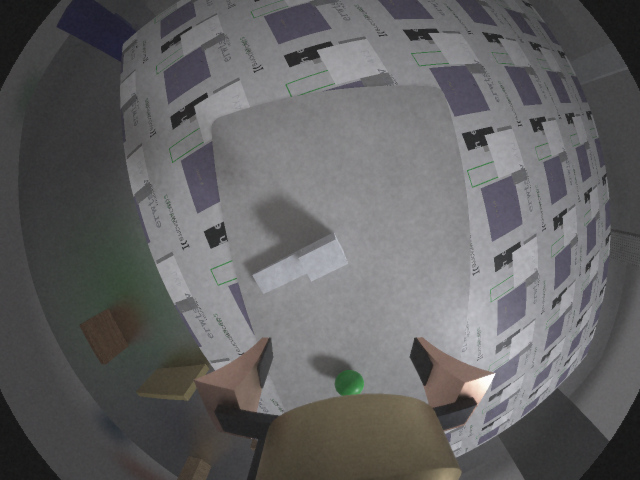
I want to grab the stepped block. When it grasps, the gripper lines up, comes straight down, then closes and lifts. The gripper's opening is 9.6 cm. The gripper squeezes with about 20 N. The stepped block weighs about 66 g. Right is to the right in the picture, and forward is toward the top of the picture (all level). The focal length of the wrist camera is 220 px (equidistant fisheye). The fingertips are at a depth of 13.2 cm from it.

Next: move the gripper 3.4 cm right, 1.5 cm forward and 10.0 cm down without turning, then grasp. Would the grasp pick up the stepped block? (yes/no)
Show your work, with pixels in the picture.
Open fingertips: [324, 279] and [411, 279]
Their height above the table: 2.8 cm
Way in: a finger hits the stepped block at [318, 278].
Answer: no

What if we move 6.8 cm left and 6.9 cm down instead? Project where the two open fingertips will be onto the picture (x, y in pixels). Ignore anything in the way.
[223, 300] and [317, 307]

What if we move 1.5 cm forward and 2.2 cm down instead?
[277, 314] and [405, 314]

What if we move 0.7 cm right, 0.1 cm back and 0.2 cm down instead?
[283, 347] and [419, 345]

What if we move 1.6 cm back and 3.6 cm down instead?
[283, 337] and [394, 337]
